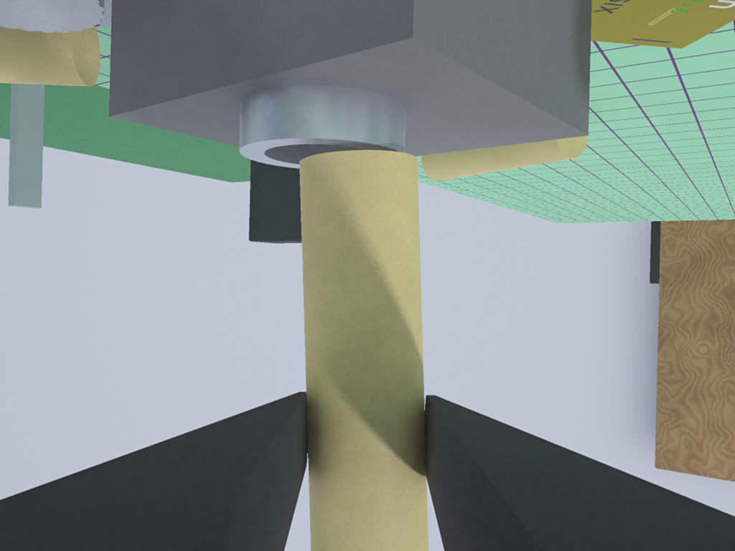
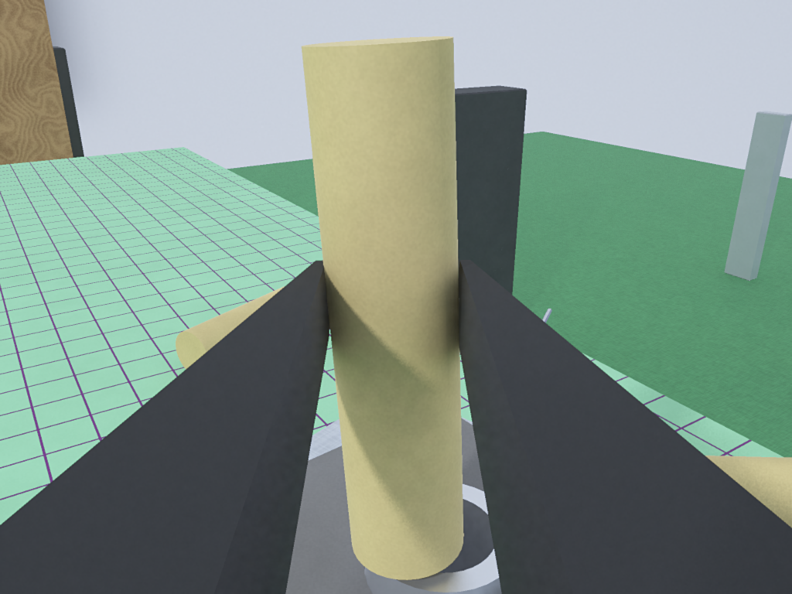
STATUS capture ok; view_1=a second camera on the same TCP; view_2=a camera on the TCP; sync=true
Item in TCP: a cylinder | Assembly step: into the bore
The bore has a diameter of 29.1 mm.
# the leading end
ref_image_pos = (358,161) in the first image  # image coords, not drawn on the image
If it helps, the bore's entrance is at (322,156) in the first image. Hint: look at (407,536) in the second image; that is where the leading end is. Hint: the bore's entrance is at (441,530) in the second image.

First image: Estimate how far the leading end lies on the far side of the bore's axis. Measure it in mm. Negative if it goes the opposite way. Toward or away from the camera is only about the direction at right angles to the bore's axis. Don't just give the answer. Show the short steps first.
The first image: leading end at (358,161), bore at (322,156)
The second image: leading end at (407,536), bore at (441,530)
Let g be the gap along the axis, d the offset away from the first image's camera, and s the offset to the right in the first image
s ≈ 8.8 mm
In the first image it looks 1.0 mm out along the axis: 0.98 g + 0.18 d - 0.01 s = 1.0
In the second image it looks -1.9 mm out along the axis: 0.74 g + 0.67 d - 0.03 s = -1.9
Solving: g = 2.0 mm, d = -4.6 mm
Answer: -4.6
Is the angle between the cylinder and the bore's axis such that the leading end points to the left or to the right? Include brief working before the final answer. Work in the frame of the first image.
Leading end at (358,161)
50 mm back along its center line: (364,366)
If it were straight, that would be at (353,366)
The difference has a component of 11.1 px to the right
At about 4.09 px/mm, that's 11.1 / 4.09 = 2.7 mm
Its tail end leans asin(2.7 / 50) = 3° that way, so its leading end points to the left
Answer: Left
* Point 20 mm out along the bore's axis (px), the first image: (320,235)
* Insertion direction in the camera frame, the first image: [0.03, -1.00, 0.00]
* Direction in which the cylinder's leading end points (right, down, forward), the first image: [-0.03, -1.00, 0.00]
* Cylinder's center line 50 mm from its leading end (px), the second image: (397,365)
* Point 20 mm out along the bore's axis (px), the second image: (443,468)
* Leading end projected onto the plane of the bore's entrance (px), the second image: (407,542)
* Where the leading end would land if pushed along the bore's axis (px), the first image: (358,153)
